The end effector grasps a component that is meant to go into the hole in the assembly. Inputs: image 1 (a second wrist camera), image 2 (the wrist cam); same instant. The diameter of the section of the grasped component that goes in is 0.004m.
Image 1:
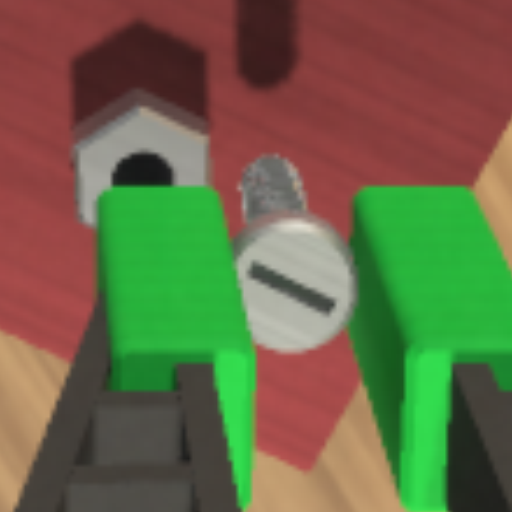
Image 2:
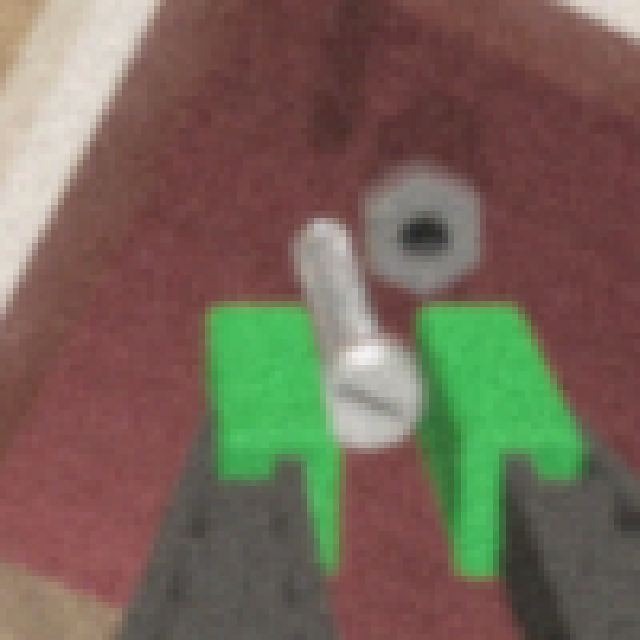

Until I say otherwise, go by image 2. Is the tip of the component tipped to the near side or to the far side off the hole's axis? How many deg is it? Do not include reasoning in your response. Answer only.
6° to the near side
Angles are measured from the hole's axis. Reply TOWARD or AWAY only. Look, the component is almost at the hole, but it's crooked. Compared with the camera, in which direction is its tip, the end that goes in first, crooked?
TOWARD
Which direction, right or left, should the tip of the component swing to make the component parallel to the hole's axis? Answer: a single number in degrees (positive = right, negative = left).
0
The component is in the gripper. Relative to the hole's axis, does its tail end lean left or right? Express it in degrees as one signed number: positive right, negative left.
0
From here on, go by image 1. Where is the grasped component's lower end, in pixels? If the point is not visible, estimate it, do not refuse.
x=270, y=184
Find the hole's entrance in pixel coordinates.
x=143, y=182
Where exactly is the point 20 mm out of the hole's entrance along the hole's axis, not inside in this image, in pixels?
x=156, y=292
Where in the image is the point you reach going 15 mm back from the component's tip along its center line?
x=282, y=243
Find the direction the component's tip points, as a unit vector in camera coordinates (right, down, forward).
[0.05, -0.19, 0.98]
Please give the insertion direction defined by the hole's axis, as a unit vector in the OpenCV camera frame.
[0.01, -0.27, 0.96]
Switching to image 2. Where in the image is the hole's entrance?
x=424, y=238
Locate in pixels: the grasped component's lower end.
x=321, y=245
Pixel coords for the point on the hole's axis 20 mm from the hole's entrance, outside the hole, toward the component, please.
x=464, y=337
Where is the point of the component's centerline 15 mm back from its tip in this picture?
x=349, y=335
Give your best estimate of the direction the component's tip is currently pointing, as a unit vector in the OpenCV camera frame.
[-0.05, -0.41, 0.91]
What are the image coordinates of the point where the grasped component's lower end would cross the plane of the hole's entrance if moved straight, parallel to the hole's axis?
x=320, y=241
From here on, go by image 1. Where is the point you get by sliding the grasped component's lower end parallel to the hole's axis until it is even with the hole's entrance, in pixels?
x=269, y=179
